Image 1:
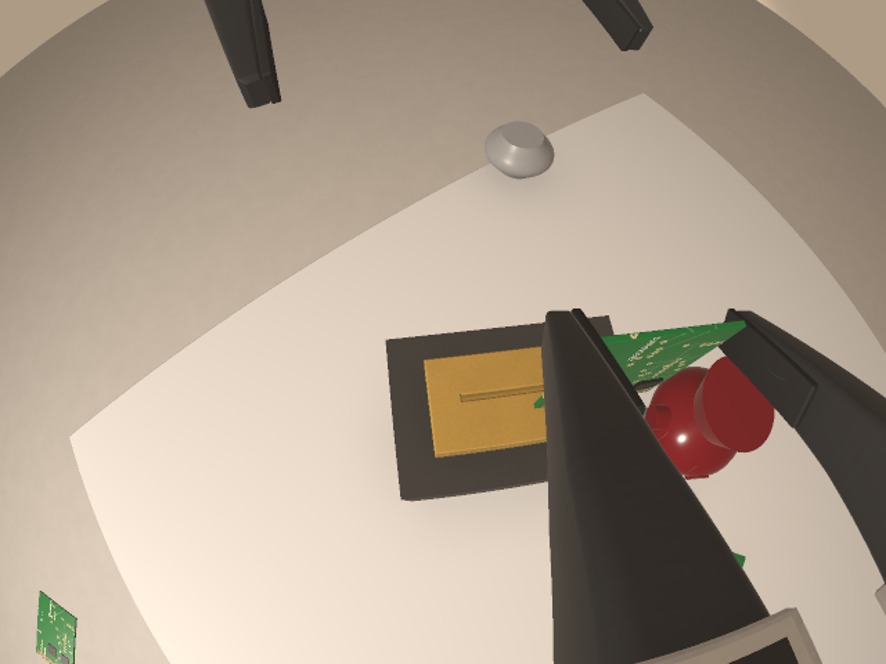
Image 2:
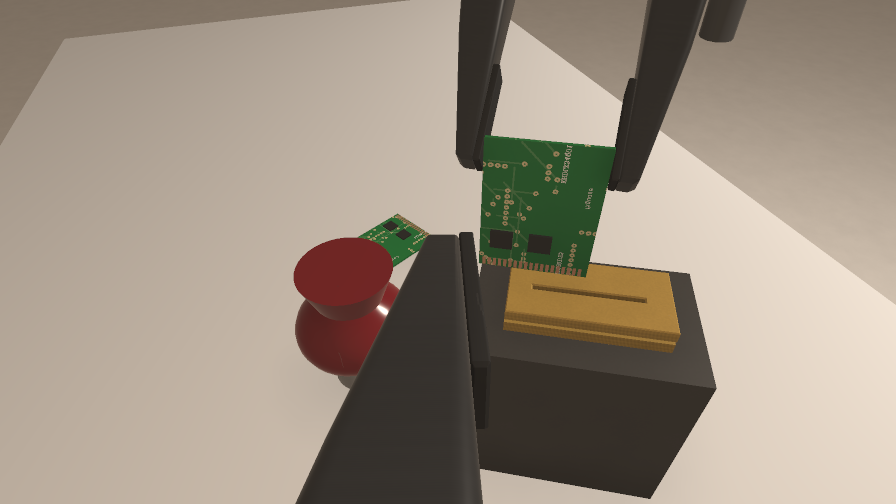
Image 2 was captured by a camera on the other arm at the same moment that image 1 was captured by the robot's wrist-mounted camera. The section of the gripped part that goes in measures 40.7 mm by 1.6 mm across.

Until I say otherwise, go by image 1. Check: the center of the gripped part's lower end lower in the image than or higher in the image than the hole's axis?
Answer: Lower
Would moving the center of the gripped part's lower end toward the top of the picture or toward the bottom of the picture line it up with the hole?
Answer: Up
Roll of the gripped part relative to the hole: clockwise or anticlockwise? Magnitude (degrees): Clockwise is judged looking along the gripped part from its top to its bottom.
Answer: 1 degree clockwise
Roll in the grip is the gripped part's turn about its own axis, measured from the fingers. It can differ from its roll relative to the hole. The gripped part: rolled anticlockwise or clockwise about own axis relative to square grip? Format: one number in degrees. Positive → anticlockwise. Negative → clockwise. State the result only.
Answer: 5
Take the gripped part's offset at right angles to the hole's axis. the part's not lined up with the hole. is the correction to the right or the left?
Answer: to the left
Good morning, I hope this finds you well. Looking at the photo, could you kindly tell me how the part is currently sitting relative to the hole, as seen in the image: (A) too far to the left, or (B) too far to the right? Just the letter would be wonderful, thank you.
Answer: B
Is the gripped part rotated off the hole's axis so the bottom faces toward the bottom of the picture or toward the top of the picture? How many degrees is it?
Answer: 0 degrees
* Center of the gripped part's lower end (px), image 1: [593, 398]
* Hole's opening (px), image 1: [525, 389]
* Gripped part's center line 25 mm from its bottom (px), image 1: [625, 374]
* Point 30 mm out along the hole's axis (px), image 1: [549, 358]
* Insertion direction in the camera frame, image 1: [-0.01, 0.40, 0.92]
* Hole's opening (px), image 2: [588, 293]
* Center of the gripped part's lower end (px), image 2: [531, 269]
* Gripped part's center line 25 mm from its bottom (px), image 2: [538, 217]
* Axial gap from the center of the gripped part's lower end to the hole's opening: 2.4 mm
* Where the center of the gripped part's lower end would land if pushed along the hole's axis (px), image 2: [530, 273]
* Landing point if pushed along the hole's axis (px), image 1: [590, 399]
